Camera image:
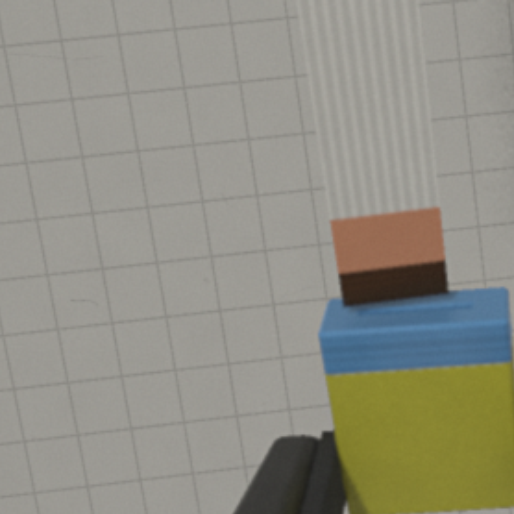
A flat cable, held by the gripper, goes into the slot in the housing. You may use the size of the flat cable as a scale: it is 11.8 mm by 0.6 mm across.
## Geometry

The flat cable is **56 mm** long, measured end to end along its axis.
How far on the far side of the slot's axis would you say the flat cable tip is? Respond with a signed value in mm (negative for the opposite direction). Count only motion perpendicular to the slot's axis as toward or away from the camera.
0.6

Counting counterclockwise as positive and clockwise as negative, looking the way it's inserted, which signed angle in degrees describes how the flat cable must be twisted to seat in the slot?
-9.1°

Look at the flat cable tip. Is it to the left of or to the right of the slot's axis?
Left

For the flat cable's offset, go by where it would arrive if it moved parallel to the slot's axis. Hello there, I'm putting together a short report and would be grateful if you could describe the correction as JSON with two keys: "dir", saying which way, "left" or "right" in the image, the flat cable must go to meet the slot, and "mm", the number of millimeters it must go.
{"dir": "right", "mm": 1.9}
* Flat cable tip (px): (396, 299)
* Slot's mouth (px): (415, 308)
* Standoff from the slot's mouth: 1.1 mm
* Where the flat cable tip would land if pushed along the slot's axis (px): (397, 308)
